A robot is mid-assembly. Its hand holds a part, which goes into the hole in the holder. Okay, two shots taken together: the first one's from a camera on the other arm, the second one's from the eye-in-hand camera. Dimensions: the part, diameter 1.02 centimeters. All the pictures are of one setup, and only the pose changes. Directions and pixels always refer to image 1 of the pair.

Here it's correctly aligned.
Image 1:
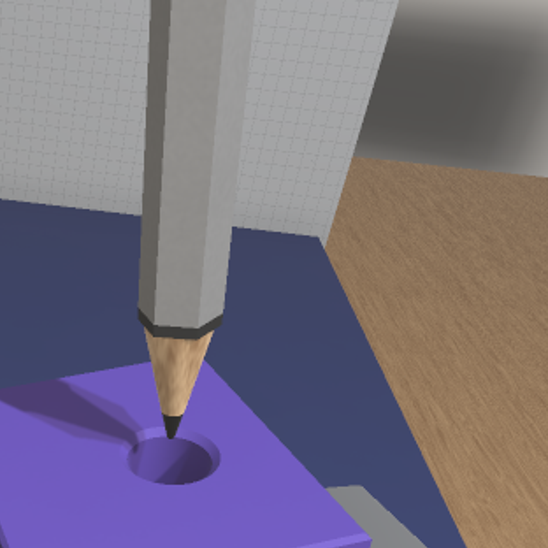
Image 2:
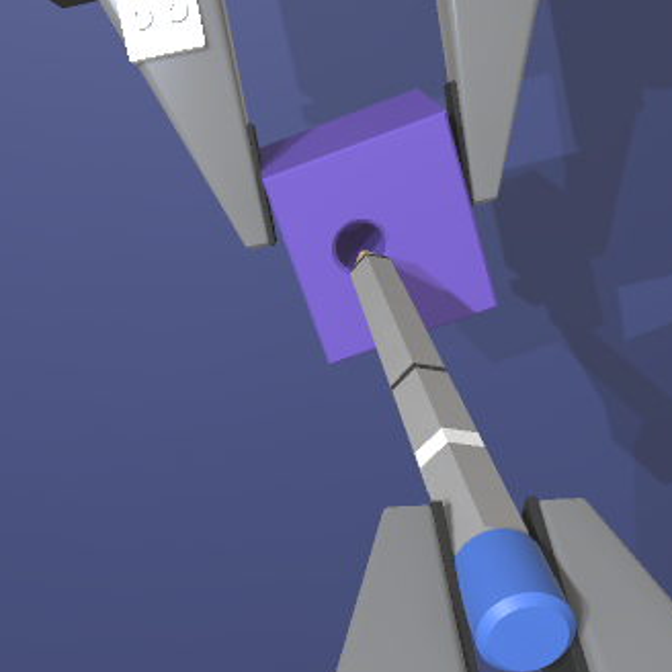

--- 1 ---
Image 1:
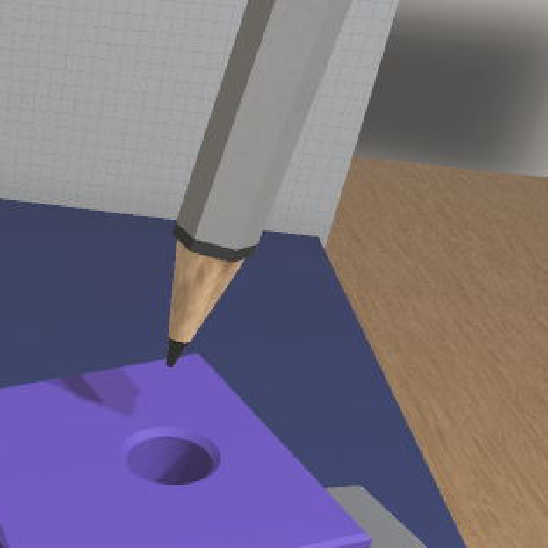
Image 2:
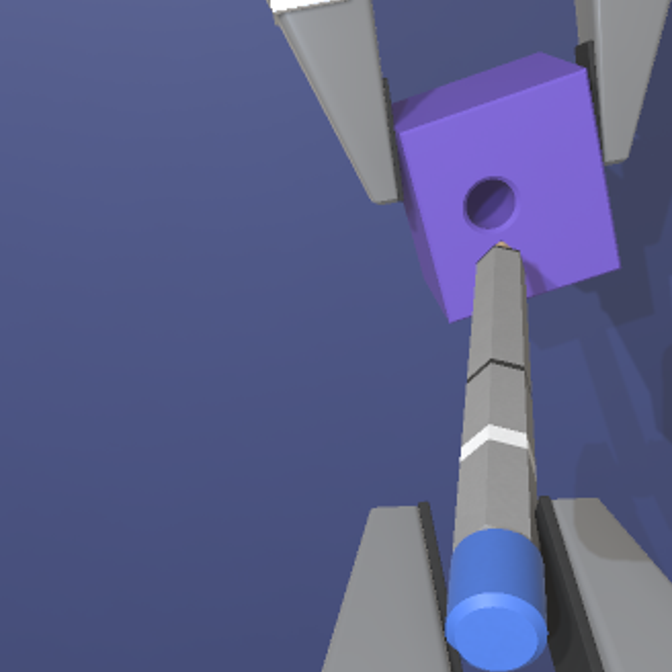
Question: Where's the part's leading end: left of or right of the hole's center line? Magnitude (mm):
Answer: Left, 0.8 mm

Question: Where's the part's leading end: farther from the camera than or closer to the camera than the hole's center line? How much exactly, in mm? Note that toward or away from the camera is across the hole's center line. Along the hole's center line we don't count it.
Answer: Farther, 5.7 mm

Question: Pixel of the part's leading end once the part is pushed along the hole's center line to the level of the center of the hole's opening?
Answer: (165, 430)

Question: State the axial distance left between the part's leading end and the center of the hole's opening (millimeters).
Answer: 10.8 mm
